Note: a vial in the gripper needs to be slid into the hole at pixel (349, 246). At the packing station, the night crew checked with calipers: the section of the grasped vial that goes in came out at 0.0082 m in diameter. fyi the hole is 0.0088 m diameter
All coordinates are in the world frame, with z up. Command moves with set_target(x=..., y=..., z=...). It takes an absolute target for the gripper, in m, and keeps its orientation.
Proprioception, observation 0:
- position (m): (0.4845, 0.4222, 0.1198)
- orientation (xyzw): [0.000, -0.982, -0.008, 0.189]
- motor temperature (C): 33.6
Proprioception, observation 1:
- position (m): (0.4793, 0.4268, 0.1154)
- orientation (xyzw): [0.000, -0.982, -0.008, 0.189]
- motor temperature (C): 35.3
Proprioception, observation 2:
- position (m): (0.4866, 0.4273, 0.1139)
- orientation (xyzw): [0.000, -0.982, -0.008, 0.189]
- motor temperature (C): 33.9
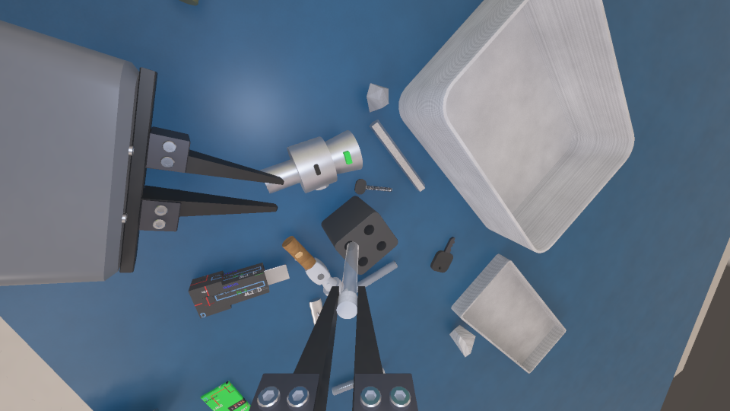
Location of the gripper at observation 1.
(0.4793, 0.4268, 0.1154)

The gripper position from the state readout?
(0.4866, 0.4273, 0.1139)

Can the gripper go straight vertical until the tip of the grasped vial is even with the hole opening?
set_target(x=0.4866, y=0.4273, z=0.0934)

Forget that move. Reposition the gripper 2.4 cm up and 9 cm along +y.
set_target(x=0.4866, y=0.5173, z=0.1379)

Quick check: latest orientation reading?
[0.000, -0.982, -0.008, 0.189]
